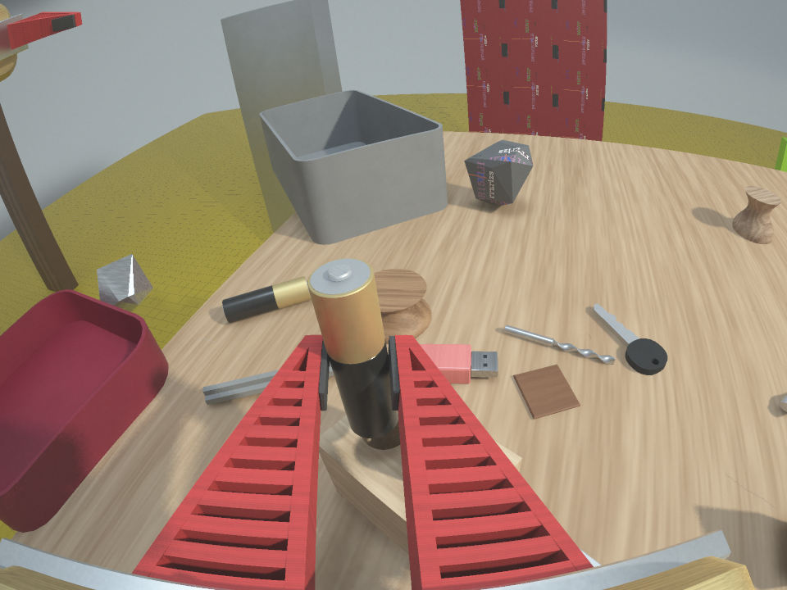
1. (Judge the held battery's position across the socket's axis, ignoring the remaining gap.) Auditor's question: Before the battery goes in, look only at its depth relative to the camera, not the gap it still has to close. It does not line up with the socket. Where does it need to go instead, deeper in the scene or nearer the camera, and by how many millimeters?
Deeper in the scene, 5.1 mm
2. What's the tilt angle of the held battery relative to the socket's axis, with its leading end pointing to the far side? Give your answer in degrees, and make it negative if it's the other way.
0
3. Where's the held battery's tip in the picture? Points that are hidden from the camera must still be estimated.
(373, 418)
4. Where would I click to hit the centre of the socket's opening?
(385, 429)
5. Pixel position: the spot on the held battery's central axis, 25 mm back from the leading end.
(359, 358)
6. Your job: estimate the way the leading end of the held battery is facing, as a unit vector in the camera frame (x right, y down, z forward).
[0.11, 0.79, 0.60]
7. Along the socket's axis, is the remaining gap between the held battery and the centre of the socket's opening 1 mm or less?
no
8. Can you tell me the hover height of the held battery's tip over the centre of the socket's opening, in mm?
13.3
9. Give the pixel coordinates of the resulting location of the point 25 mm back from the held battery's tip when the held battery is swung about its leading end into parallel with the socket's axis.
(359, 358)
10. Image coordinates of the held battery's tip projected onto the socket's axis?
(379, 403)
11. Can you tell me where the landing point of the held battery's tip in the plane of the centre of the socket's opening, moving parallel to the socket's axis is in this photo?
(380, 444)
